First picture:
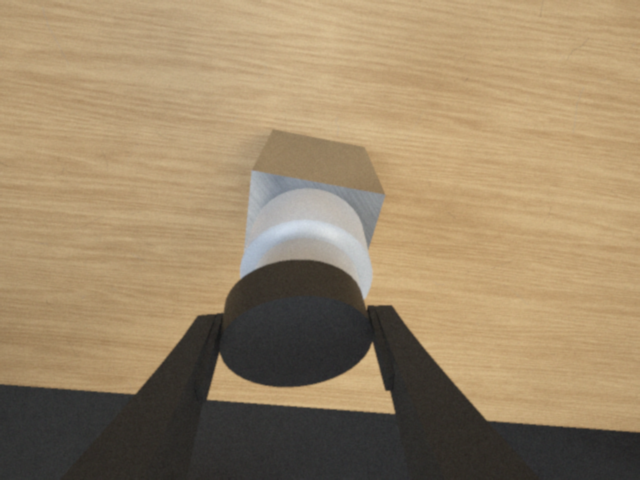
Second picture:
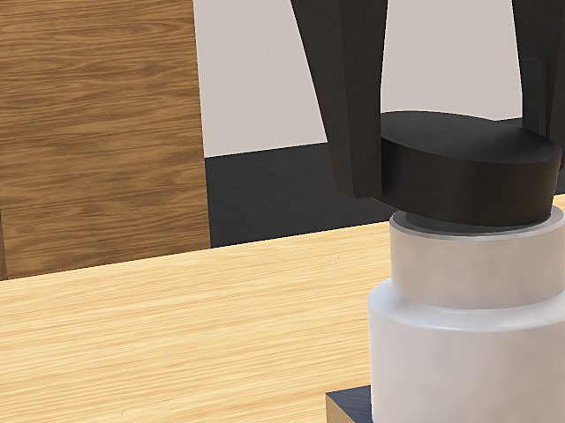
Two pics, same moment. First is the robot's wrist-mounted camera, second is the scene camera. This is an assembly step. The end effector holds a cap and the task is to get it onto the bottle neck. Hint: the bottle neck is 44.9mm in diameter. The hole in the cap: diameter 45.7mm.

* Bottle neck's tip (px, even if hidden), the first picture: (304, 312)
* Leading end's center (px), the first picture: (295, 309)
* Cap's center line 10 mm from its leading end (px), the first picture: (297, 332)
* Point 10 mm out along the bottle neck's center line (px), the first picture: (303, 331)
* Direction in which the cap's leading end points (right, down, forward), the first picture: [-0.12, -0.62, 0.77]
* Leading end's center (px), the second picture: (453, 194)
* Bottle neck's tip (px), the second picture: (477, 214)
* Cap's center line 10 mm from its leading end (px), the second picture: (459, 157)
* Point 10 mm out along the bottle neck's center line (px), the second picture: (476, 176)
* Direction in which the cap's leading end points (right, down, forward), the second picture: [-0.12, 0.95, 0.30]
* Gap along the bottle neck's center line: 4.8 mm
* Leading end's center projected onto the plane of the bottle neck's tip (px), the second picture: (453, 212)
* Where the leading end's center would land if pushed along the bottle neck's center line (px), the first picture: (295, 301)
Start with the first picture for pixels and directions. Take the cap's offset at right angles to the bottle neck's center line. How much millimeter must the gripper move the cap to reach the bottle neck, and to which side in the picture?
3.6 mm to the right
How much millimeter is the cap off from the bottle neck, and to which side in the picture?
3.6 mm to the left
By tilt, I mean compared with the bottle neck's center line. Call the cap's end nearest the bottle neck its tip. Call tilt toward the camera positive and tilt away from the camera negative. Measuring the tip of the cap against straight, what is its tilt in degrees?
+8°
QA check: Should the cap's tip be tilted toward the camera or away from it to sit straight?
The tip should be tilted 8° away from the camera.
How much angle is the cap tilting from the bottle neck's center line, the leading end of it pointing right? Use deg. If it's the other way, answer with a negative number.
-7
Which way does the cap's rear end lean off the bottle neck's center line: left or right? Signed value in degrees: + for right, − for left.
7
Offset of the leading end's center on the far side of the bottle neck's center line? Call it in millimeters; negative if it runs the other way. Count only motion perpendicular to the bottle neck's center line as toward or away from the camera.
-5.3
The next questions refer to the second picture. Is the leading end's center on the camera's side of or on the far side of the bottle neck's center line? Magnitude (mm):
2.5 mm to the far side
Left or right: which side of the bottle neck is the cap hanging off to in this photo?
left
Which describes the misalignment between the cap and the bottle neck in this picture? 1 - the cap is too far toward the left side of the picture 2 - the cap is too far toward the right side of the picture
1
